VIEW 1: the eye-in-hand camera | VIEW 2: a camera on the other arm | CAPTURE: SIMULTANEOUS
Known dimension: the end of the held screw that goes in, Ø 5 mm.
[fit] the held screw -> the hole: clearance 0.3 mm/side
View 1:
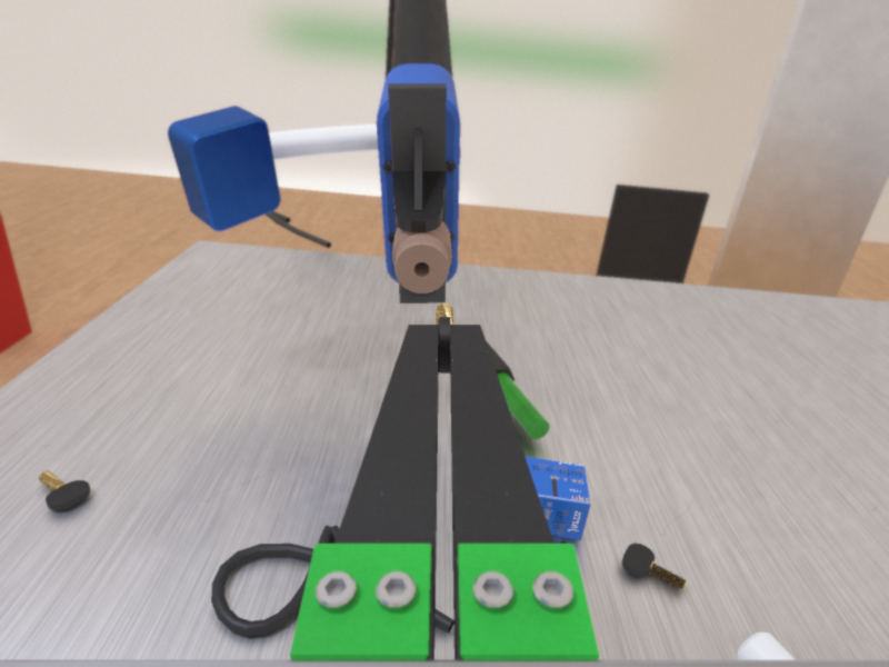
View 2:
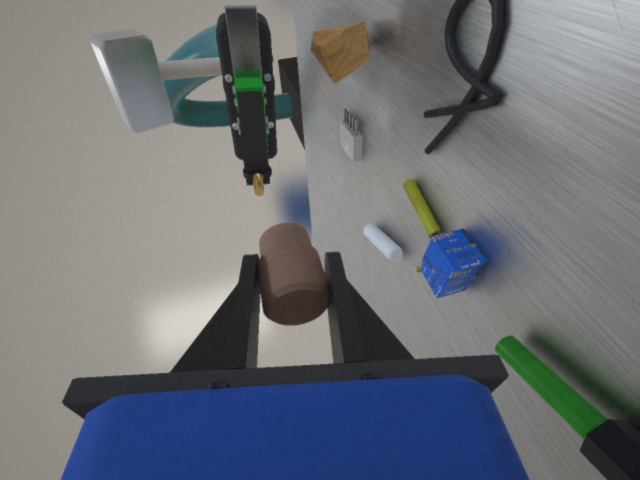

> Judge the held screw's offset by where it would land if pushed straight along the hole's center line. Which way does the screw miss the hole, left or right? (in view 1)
right

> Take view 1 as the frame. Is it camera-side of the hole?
Yes.

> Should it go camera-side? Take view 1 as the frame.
No.

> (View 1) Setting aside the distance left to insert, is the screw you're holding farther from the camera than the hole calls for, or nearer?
Nearer

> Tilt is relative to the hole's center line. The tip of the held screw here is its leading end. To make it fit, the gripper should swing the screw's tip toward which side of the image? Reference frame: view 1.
Left

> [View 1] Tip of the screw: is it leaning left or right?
Right.

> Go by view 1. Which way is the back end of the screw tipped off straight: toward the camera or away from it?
The back end is tipped away from the camera.
